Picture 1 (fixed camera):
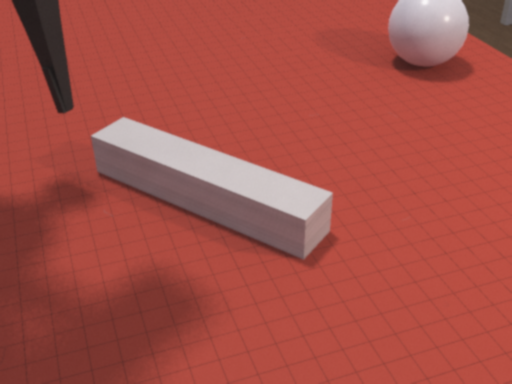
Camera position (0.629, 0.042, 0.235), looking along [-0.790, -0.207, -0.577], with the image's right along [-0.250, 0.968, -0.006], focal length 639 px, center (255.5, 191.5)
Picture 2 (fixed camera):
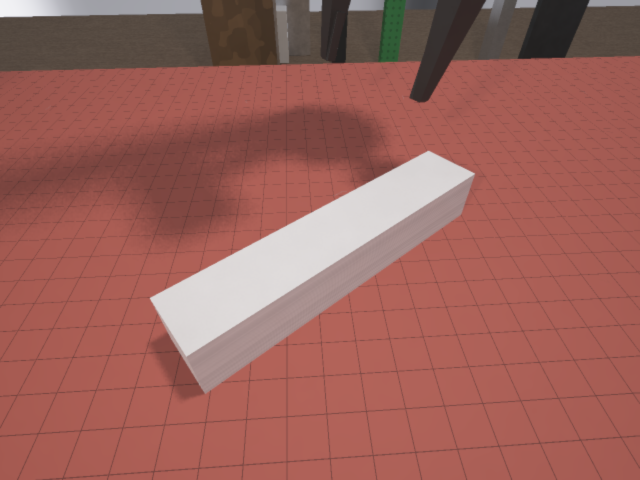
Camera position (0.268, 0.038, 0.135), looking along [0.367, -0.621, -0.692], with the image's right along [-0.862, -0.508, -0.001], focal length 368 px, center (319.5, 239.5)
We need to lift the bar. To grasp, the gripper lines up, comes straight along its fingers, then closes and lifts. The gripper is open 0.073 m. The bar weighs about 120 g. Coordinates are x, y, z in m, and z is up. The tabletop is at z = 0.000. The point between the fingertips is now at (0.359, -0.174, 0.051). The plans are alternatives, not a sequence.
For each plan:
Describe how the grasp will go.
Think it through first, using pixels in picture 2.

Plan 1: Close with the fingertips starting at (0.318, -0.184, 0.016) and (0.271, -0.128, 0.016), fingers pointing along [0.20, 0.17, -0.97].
Open fingertips: (427, 141) and (481, 211)
Their height above the table: 0.016 m
Way in: clear.
The fingers overlap it by 0.012 m from their tips.
They only catch its edge, so the first finger pushes it aside.
Answer: A finger catches its edge, and pushes it aside.

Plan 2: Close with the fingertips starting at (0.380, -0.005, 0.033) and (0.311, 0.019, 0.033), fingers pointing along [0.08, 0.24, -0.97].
Open fingertips: (122, 262) and (218, 416)
Their height above the table: 0.033 m
Way in: clear.
Between the pads: nothing. They close 0.005 m short of it.
Answer: The fingers miss it, and close on air.

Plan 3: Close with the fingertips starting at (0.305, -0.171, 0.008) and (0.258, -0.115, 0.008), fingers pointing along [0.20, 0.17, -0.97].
Open fingertips: (437, 166) and (497, 247)
Their height above the table: 0.008 m
Way in: clear.
The fingers overlap it by 0.012 m from their tips.
They meet a corner or a slope.
That's too steep for friction to hold.
Answer: It slips out as the fingers close.
